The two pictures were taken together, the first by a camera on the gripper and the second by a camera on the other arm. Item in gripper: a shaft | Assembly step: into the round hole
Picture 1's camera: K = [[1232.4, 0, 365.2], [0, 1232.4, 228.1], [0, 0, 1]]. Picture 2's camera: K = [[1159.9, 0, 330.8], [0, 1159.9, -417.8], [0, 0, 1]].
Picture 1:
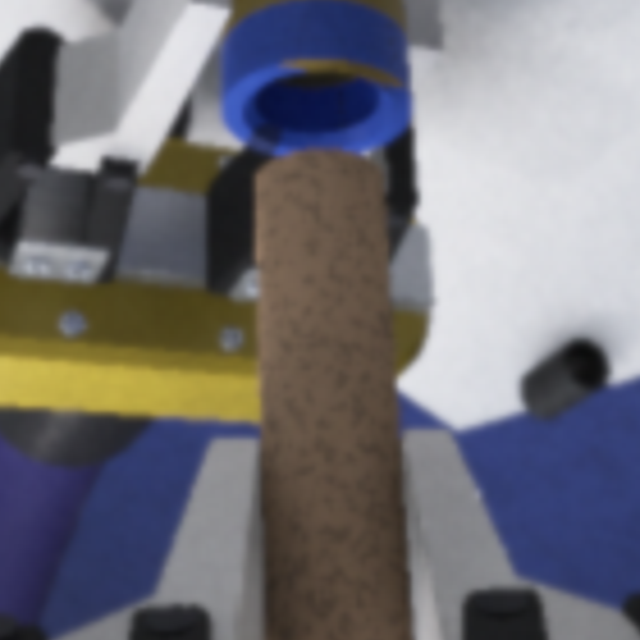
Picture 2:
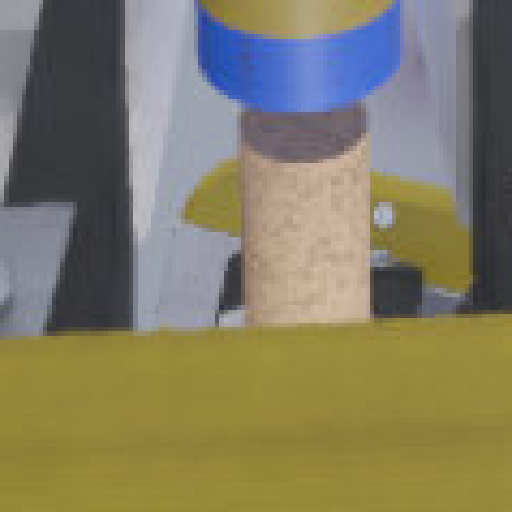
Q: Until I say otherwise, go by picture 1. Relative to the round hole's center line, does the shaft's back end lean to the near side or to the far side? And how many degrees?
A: 0.0°
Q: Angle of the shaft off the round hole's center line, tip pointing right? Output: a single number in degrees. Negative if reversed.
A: 0.0
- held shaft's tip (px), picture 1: (319, 180)
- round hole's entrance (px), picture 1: (317, 112)
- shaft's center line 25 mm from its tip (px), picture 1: (326, 347)
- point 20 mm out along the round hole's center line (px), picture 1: (323, 237)
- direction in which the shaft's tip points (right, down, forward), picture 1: [-0.05, -0.90, 0.44]
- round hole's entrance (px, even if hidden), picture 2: (300, 46)
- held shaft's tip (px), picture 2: (303, 119)
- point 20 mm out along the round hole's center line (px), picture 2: (303, 178)
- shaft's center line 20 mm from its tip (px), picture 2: (306, 247)
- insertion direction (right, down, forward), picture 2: [-0.02, -0.98, -0.19]
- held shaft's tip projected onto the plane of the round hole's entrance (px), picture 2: (301, 46)
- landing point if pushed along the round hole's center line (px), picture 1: (316, 112)
